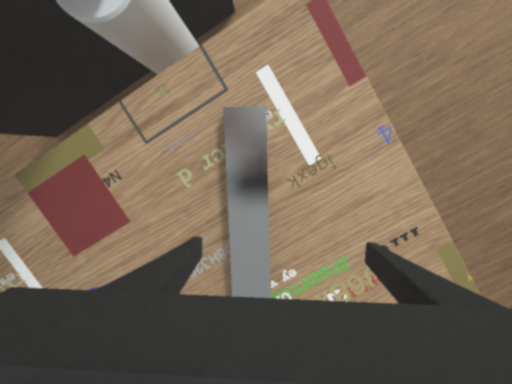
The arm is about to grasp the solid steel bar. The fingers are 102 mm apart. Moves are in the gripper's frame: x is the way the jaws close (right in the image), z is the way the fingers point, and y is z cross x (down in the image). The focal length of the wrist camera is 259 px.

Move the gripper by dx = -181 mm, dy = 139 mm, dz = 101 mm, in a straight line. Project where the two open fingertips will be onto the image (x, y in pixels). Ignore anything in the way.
(70, 324) and (158, 329)

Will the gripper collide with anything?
No.

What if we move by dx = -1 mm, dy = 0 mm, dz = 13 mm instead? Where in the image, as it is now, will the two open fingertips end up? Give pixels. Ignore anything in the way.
(206, 240) and (357, 245)

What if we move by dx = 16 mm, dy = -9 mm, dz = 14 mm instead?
(229, 227) and (382, 232)
